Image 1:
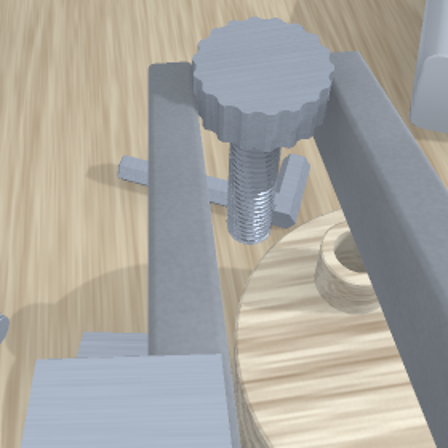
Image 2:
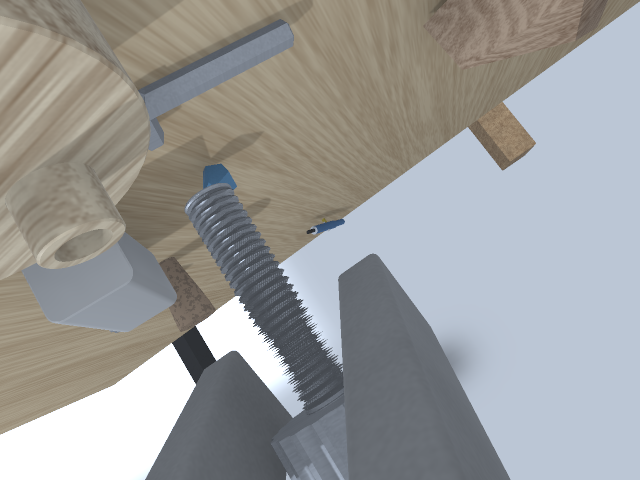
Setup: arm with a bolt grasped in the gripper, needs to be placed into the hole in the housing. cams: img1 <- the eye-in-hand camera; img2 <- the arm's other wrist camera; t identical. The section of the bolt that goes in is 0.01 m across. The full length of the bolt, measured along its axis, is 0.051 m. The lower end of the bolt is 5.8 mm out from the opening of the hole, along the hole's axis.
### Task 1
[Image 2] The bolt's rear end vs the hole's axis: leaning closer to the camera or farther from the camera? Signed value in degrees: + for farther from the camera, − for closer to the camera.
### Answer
-1

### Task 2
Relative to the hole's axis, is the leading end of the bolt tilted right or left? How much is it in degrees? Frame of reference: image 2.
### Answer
Right, 1 degree

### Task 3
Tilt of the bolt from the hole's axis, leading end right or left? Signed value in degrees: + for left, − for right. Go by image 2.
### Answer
-1

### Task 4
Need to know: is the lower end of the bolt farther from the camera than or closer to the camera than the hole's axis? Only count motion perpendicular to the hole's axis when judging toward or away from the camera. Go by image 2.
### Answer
Closer

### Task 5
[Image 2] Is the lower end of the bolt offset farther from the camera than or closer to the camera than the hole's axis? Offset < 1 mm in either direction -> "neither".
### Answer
Closer
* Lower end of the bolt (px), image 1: (248, 226)
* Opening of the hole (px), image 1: (358, 251)
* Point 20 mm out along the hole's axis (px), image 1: (373, 197)
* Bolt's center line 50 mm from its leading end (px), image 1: (261, 68)
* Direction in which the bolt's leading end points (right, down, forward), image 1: [0.09, 0.69, 0.72]
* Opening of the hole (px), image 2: (84, 245)
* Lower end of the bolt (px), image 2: (207, 197)
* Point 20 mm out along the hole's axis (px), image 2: (135, 336)
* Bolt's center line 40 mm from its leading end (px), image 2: (324, 388)
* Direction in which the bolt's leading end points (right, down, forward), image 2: [-0.54, -0.82, 0.20]
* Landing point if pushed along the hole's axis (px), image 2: (191, 173)
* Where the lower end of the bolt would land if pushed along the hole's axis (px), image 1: (247, 240)
